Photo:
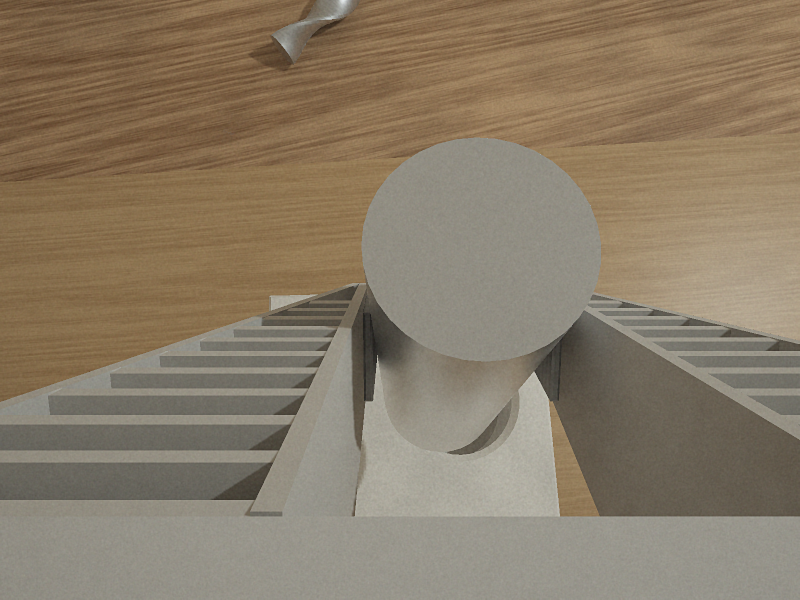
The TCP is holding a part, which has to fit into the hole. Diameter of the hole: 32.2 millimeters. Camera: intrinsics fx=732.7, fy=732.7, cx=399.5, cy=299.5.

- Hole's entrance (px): [459, 398]
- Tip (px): [439, 395]
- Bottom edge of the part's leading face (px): [440, 451]
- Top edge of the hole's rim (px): [457, 345]
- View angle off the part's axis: 10°

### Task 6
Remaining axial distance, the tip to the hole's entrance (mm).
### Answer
Hard to tell when looking along the axis: probably 22 to 44 mm. A side view would settle it.
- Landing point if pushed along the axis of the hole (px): [425, 413]

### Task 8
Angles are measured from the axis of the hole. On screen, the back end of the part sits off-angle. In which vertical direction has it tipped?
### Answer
Up

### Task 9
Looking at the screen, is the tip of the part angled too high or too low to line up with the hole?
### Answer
Too low

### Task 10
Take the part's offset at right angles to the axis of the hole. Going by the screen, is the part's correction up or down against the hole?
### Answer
The correction is up on the screen.

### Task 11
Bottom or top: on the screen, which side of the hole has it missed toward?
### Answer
bottom

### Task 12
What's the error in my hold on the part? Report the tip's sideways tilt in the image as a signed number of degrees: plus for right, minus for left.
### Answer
4°

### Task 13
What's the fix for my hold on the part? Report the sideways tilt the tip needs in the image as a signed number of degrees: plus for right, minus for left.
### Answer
-4°
